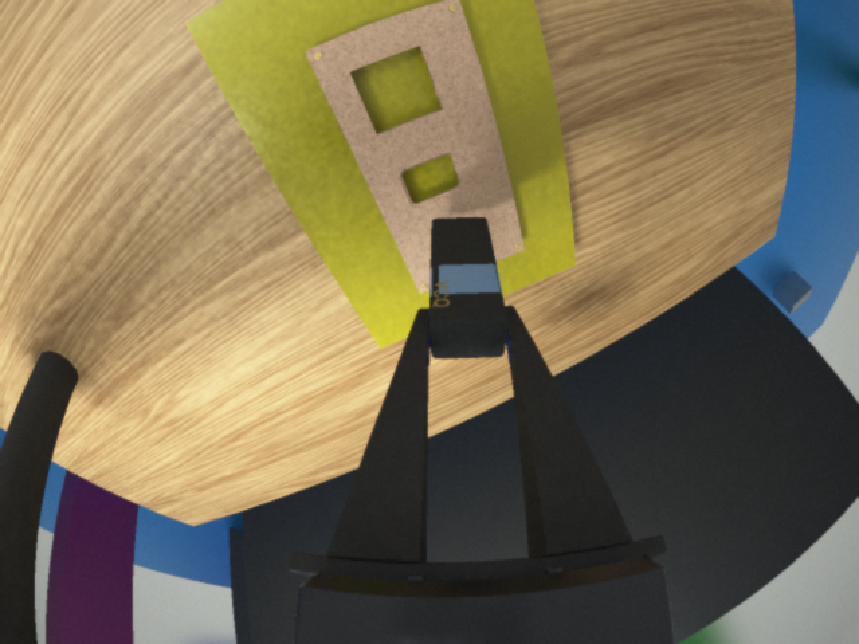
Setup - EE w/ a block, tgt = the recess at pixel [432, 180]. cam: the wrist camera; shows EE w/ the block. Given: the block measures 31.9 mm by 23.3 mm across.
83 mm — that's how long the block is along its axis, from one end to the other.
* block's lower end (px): (459, 234)
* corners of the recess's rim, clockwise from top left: (400, 174), (451, 154), (461, 187), (414, 206)
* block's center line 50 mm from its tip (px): (464, 289)
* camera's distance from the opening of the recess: 24.1 cm
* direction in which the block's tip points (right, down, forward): [0.01, -0.71, 0.71]
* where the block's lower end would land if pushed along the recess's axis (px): (442, 208)

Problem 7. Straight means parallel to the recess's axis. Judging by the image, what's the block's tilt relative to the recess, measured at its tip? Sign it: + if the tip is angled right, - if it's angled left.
15.1°

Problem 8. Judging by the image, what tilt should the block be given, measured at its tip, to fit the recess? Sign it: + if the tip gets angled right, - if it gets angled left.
-15.1°

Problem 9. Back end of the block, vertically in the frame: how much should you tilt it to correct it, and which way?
2.1°, up

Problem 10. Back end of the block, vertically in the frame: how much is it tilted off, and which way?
2.1°, down

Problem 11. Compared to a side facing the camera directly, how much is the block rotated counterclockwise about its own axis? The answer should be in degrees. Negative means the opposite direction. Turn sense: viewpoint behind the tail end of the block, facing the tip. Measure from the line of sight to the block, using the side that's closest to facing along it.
-3.9

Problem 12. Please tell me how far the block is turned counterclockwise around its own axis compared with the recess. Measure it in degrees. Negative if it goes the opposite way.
-15.0

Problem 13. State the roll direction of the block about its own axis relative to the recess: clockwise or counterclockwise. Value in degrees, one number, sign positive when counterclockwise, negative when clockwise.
-15.0

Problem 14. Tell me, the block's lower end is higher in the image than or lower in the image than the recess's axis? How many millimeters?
lower, 21.0 mm

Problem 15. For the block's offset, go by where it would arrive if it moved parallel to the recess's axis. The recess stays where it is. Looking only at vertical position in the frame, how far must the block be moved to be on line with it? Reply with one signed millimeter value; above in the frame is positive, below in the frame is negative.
+21.0 mm
